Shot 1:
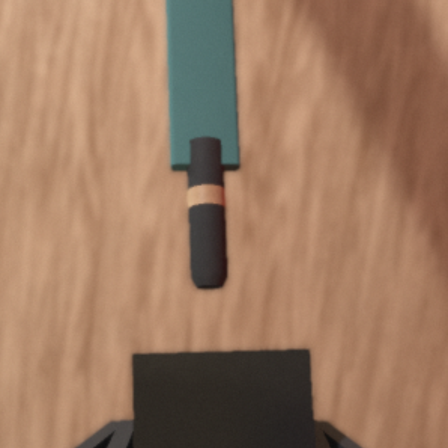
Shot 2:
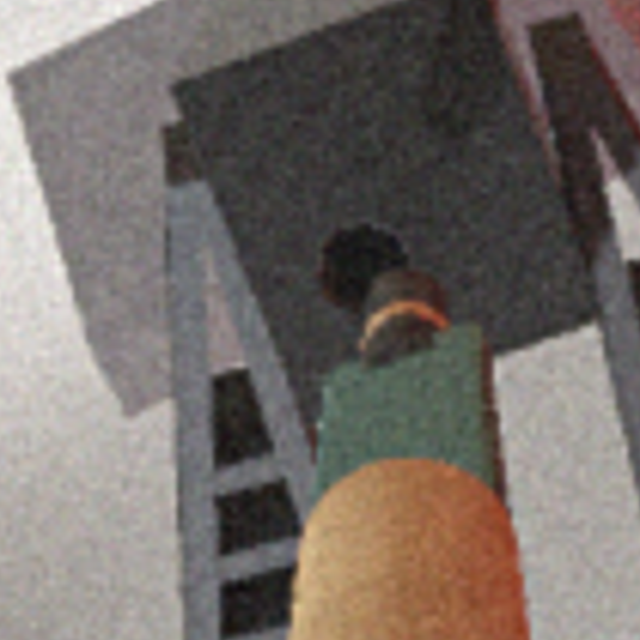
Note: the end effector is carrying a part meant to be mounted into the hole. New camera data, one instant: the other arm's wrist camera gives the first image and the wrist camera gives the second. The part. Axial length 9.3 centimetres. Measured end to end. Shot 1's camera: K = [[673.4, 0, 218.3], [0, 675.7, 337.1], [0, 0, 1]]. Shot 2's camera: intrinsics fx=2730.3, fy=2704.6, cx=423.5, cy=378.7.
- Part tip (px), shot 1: (209, 287)
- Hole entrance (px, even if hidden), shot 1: (192, 358)
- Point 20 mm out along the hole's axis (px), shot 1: (186, 196)
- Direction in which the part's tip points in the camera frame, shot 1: [0.04, 0.99, -0.12]
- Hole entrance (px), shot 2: (364, 268)
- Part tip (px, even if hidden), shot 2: (407, 302)
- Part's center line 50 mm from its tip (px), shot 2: (410, 598)
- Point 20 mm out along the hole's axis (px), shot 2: (359, 351)
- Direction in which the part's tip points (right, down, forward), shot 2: [-0.01, -0.26, 0.97]
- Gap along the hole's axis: 8.4 mm
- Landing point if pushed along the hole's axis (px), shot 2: (407, 269)
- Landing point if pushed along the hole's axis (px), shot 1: (212, 357)
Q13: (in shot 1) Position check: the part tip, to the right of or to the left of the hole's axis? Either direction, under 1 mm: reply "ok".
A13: Right
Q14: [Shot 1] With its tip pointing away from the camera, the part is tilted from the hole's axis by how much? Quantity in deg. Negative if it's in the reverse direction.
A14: 0
